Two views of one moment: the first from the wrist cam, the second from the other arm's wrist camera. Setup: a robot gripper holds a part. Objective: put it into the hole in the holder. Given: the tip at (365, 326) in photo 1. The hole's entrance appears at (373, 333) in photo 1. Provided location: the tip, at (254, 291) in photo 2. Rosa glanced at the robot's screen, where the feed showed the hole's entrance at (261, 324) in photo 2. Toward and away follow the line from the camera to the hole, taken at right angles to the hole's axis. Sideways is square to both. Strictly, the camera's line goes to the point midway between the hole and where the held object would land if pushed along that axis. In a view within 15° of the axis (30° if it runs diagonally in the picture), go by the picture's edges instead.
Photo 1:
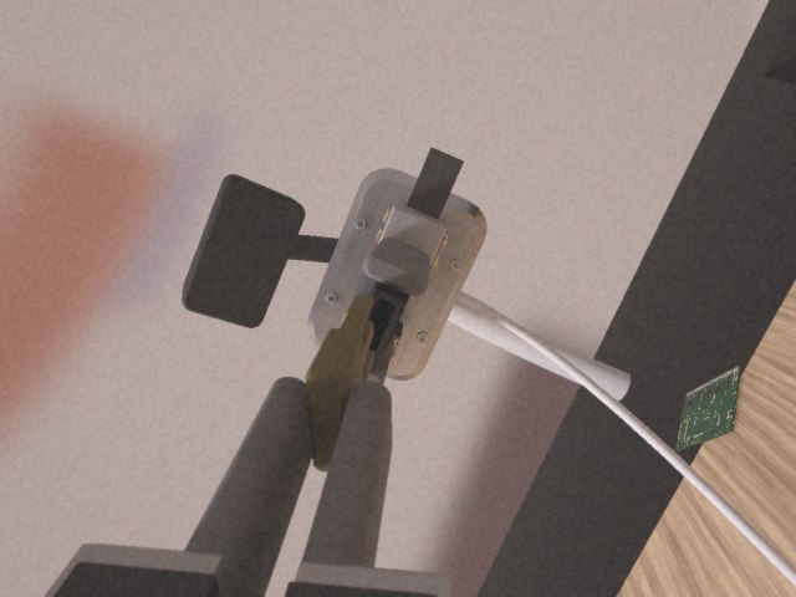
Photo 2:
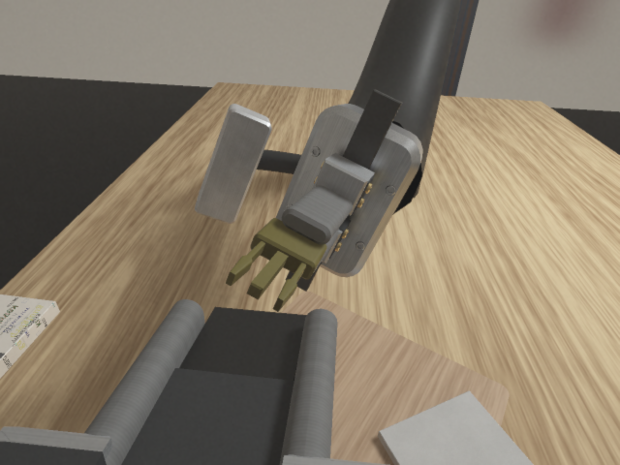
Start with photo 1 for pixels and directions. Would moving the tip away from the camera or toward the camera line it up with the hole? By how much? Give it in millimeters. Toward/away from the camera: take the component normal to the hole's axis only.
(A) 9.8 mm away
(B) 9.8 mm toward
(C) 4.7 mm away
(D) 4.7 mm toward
C
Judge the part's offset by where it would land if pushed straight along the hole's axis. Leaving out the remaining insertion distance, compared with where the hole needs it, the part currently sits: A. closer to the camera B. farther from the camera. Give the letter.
A
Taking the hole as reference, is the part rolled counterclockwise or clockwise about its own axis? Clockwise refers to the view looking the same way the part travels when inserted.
counterclockwise
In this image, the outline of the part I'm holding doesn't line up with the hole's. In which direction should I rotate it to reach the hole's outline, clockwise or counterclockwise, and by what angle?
Clockwise, 22°.
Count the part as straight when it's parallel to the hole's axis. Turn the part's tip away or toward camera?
away
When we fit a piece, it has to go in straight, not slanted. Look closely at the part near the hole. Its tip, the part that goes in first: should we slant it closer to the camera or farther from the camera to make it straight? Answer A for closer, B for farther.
B
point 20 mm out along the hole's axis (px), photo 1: (363, 359)
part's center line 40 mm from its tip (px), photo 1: (329, 421)
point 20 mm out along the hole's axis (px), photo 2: (276, 284)
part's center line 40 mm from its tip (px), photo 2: (296, 239)
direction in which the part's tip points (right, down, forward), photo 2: [-0.28, 0.37, -0.89]
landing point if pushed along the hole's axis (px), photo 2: (243, 314)
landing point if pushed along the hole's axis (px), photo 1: (371, 314)
